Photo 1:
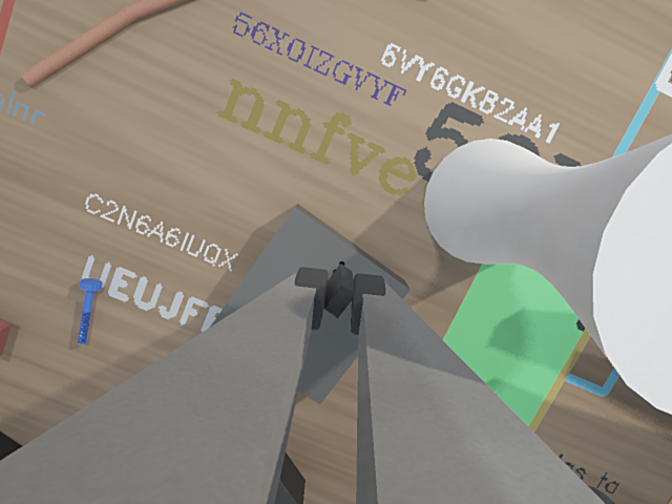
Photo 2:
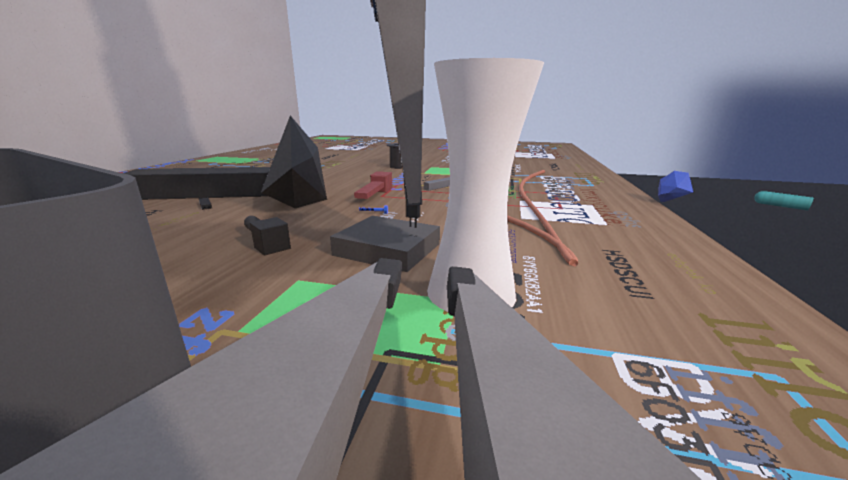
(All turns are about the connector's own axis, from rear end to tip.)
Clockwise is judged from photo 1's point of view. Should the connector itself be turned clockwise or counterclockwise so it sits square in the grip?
counterclockwise

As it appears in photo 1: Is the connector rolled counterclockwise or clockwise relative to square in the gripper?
clockwise

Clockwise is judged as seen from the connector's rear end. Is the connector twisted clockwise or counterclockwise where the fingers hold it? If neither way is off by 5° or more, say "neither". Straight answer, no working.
clockwise

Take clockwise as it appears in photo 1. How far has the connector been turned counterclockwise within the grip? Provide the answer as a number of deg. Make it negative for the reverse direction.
-30
